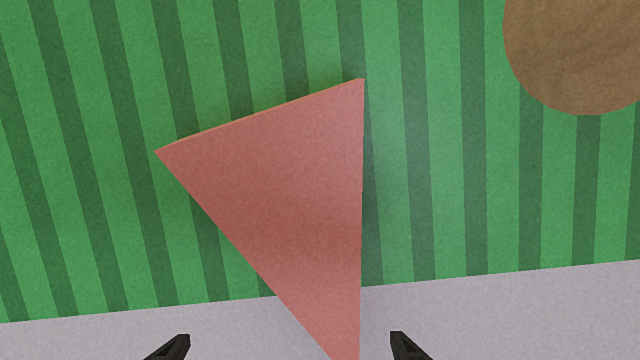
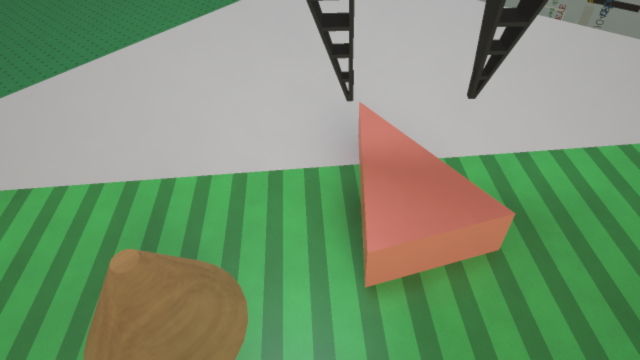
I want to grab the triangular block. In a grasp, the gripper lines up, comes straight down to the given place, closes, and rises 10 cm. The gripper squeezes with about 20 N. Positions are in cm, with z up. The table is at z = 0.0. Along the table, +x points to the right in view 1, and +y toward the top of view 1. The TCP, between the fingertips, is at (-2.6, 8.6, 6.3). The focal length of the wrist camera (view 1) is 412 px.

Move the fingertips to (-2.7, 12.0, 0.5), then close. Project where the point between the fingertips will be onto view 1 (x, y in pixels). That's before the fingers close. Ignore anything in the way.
(297, 181)

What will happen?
A finger hits the triangular block on the way in.

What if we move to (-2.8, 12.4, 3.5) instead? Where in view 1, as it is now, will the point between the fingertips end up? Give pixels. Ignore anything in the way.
(287, 191)

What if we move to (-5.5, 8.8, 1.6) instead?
(228, 264)
